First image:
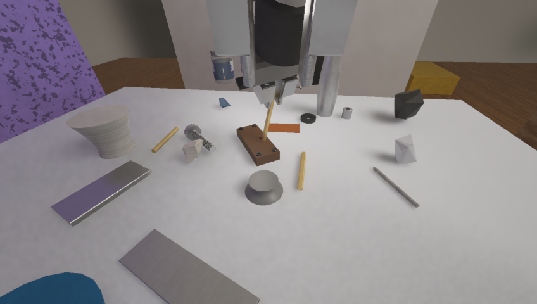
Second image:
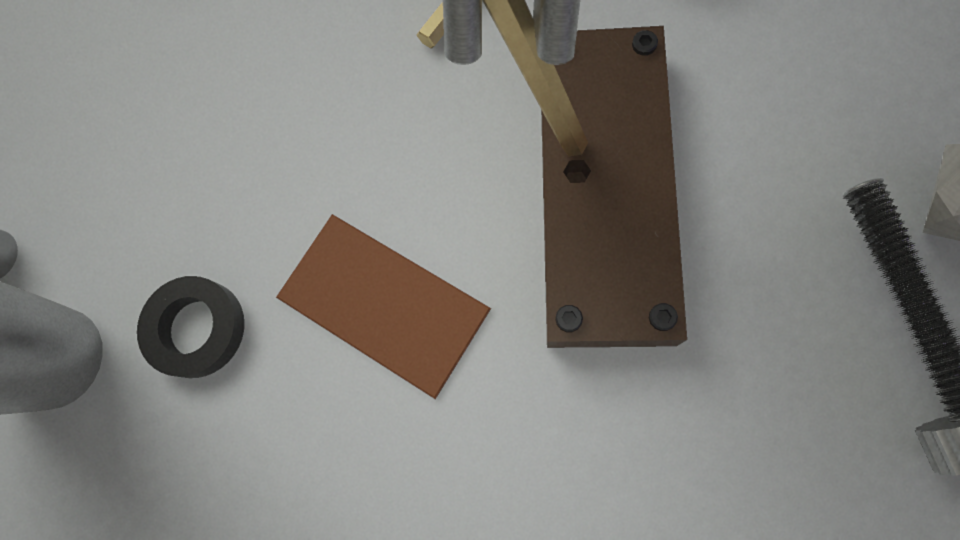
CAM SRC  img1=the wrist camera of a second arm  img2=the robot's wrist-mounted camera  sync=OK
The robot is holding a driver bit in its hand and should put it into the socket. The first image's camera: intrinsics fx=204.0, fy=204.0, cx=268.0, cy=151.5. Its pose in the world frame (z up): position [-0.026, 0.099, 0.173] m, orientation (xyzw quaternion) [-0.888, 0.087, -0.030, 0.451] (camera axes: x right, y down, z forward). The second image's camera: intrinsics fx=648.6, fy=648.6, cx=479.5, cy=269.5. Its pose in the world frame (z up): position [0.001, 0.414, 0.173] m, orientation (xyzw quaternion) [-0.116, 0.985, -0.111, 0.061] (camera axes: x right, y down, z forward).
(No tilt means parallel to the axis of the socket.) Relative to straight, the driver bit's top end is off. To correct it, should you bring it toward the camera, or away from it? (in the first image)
toward

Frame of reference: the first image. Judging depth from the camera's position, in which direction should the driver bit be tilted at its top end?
Toward the camera's position

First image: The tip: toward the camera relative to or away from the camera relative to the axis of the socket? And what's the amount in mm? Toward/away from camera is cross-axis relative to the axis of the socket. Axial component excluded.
toward, 6.3 mm

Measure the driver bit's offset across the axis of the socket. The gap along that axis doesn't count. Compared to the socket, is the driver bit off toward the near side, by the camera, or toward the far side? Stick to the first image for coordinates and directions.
Toward the near side, 6.3 mm.

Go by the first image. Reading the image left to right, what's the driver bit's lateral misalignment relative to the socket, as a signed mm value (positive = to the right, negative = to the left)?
+2.9 mm

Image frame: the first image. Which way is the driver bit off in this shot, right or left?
It's off to the right.

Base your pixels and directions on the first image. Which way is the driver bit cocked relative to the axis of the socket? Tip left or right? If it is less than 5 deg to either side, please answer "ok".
left

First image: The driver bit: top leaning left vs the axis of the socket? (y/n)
no
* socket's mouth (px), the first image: [261, 138]
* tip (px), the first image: [263, 139]
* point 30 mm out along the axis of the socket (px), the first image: [260, 119]
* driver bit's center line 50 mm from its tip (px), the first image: [270, 106]
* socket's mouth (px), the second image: [577, 171]
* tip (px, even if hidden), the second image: [575, 145]
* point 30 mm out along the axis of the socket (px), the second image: [583, 118]
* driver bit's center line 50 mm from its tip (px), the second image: [522, 39]
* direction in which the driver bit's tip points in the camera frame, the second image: [0.33, 0.23, 0.91]
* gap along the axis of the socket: 0.9 mm
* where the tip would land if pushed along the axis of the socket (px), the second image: [574, 146]
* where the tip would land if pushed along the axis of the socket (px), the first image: [263, 140]

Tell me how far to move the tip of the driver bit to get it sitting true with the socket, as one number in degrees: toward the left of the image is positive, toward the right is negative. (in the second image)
13.9°
